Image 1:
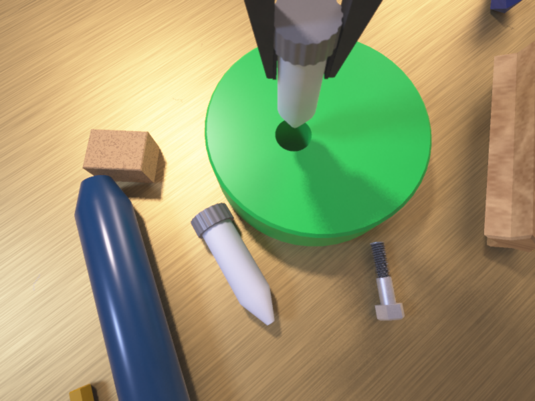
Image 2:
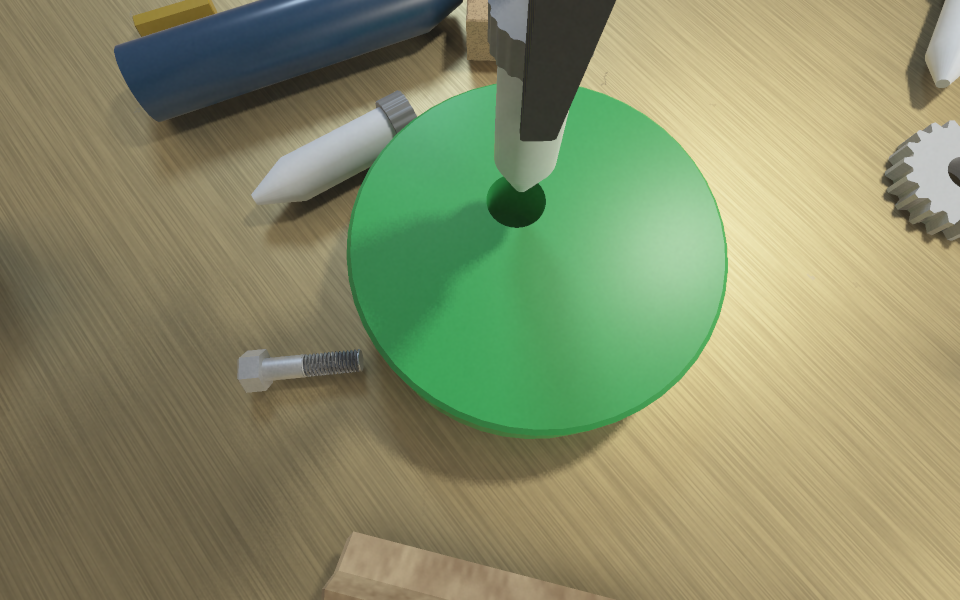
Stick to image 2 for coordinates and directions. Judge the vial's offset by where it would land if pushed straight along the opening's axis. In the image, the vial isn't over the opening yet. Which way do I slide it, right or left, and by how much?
Left, 0.9 mm

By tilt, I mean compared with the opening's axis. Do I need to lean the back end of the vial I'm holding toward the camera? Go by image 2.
Yes.

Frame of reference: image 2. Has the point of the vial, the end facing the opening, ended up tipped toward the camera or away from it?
Toward the camera
